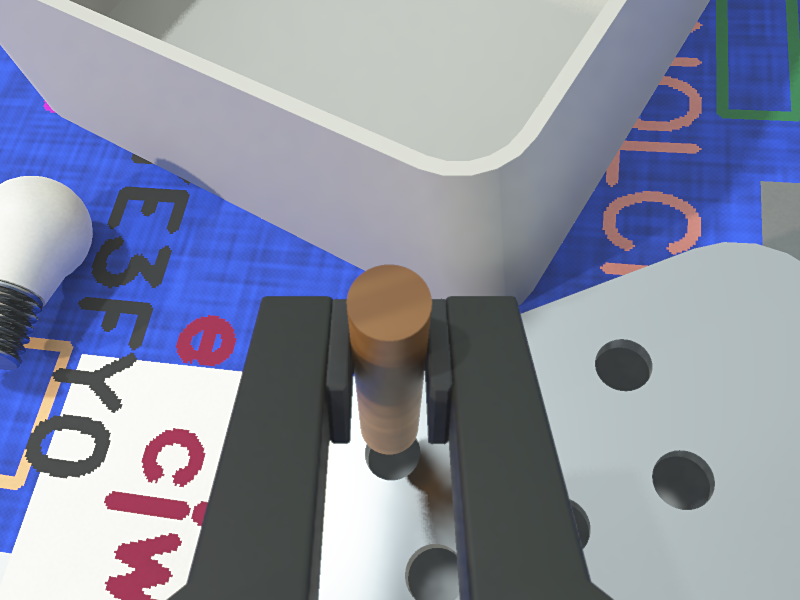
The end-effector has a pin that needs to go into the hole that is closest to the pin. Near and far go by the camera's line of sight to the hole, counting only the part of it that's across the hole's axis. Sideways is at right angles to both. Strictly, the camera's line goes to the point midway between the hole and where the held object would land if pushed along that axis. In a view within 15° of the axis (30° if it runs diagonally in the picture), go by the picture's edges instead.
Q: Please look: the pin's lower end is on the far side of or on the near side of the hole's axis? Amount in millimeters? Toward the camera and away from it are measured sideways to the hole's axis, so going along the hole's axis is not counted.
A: far side, 0.2 mm

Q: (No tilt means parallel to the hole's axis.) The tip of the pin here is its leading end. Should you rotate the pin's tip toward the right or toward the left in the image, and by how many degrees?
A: Toward the right, 8°

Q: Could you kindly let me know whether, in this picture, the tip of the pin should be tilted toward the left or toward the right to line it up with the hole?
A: The tip should be tilted toward the right.

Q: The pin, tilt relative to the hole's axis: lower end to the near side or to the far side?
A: far side

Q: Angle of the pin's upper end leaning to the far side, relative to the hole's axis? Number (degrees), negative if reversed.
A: -4
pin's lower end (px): [389, 425]
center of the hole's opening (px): [392, 452]
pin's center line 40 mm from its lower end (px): [389, 307]
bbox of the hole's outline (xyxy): [364, 425, 420, 480]
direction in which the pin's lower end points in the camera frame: [-0.01, 0.44, 0.90]
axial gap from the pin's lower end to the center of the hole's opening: 11.2 mm
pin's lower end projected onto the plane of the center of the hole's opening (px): [399, 446]
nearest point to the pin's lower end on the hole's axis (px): [381, 431]
